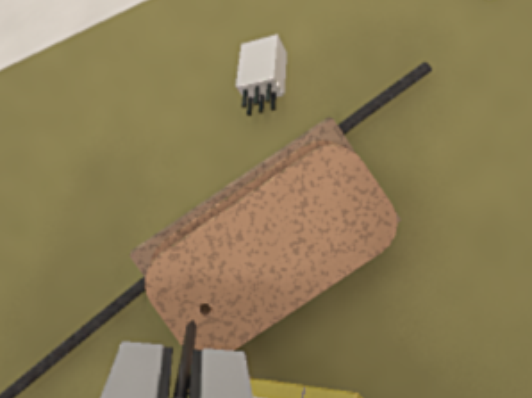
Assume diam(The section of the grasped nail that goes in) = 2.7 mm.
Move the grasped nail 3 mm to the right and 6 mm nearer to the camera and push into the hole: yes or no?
No. That move goes the wrong way. Swing the grasped nail's tail end 3 deg to the right, pivoting on its leading end. Move the grasped nail 3 mm to the right and 6 mm further from the camera. Then push it straight in.
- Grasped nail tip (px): [192, 320]
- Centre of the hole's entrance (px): [205, 309]
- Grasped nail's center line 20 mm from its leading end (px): [185, 364]
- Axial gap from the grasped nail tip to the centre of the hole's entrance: 19 mm
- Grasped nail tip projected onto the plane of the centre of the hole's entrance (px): [194, 288]
